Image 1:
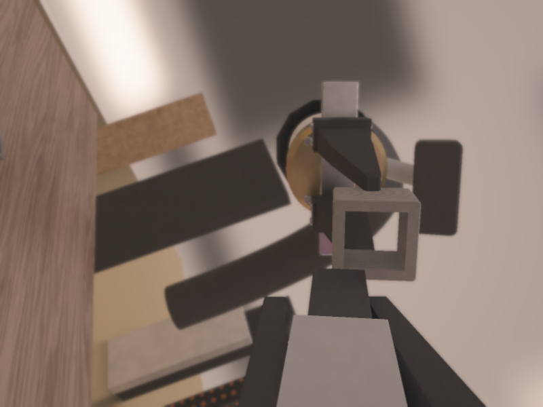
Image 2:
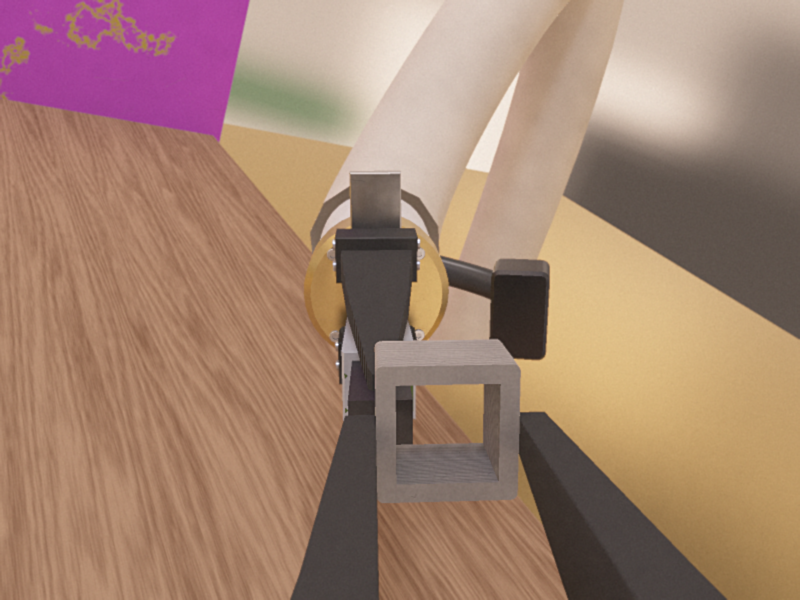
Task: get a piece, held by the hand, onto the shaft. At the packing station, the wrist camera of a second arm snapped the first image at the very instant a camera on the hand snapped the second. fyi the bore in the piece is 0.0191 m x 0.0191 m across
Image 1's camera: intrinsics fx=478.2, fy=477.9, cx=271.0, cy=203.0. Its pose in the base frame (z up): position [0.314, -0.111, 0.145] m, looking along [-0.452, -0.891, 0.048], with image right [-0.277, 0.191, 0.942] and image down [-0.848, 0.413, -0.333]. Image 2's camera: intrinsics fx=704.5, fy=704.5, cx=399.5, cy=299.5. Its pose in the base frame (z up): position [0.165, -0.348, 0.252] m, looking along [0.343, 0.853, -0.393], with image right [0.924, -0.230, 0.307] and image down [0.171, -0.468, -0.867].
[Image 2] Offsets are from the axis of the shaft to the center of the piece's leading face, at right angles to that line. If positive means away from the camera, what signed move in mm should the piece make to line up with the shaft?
+9.5 mm
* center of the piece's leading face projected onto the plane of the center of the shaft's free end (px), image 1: (378, 255)
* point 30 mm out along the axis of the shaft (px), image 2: (382, 488)
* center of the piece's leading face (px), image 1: (375, 241)
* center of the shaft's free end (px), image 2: (380, 431)
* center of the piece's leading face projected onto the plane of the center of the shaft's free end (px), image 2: (432, 383)
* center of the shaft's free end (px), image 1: (338, 292)
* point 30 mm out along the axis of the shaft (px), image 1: (337, 257)
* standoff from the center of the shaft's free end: 12.8 mm
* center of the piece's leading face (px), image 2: (438, 400)
